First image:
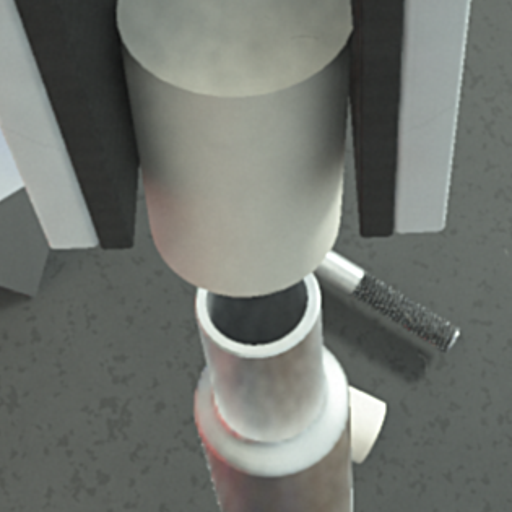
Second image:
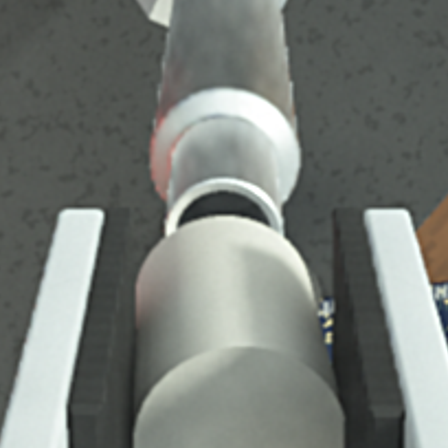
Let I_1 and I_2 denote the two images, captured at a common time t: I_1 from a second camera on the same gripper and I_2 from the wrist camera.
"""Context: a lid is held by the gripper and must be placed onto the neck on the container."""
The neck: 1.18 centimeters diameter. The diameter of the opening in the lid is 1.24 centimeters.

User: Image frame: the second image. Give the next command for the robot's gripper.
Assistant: Tilt the lid's tail end 3 degrees left, pivoting on its leading end. Then guide it straight on.
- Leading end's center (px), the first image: (245, 214)
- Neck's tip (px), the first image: (257, 298)
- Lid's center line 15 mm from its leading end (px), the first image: (240, 100)
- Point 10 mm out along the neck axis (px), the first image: (248, 241)
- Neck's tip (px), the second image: (223, 236)
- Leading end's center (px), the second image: (222, 297)
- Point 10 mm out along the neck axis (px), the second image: (222, 278)
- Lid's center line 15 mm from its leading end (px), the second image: (232, 379)
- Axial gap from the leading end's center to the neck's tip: 14.1 mm
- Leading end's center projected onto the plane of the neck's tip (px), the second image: (223, 236)
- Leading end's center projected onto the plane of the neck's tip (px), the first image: (257, 298)
